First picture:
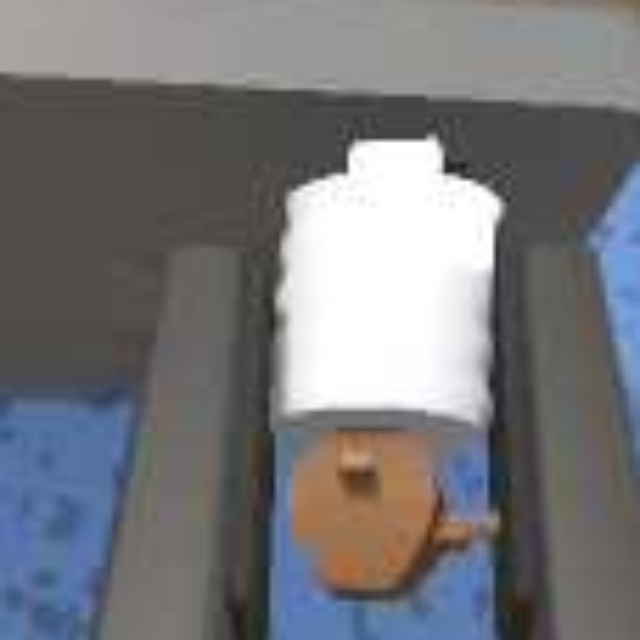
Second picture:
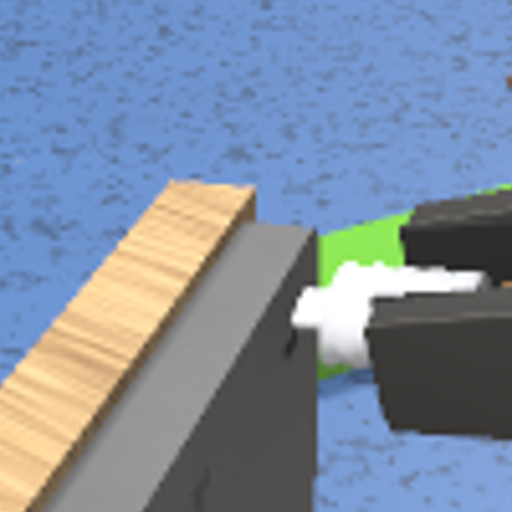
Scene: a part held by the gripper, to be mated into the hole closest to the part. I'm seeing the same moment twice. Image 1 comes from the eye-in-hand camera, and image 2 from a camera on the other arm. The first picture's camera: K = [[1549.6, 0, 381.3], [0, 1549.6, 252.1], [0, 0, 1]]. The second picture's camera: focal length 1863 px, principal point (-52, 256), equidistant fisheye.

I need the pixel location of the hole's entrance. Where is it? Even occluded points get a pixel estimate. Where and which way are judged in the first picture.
(420, 168)

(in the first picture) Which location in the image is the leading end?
(397, 145)

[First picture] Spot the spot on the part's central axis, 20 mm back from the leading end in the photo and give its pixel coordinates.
(381, 355)

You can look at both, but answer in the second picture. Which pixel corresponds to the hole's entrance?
(290, 347)

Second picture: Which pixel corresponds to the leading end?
(298, 310)

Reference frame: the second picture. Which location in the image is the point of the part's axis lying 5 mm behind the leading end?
(330, 312)

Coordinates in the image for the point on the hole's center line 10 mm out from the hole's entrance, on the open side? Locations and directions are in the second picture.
(355, 354)

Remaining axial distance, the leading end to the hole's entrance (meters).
0.0020 m

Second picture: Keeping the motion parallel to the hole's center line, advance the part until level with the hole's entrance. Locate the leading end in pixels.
(284, 308)

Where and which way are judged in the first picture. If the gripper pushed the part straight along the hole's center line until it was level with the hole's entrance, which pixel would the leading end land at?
(396, 125)

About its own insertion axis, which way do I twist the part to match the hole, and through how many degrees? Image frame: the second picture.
Clockwise, through 17.8 degrees.

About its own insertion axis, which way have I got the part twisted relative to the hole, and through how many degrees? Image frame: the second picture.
Counterclockwise, through 17.8 degrees.

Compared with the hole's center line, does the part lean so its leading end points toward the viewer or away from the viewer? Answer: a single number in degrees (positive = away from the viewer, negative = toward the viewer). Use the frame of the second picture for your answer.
7.3

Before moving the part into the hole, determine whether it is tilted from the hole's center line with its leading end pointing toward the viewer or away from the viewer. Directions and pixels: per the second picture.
away

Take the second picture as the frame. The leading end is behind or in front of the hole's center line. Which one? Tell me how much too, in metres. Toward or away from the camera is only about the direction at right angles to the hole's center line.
in front, 0.0066 m

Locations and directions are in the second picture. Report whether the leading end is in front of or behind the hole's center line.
in front

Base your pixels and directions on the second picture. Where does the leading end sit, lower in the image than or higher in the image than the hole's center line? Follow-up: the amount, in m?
higher, 0.0056 m

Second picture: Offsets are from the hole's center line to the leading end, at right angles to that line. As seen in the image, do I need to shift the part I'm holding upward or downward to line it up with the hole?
downward
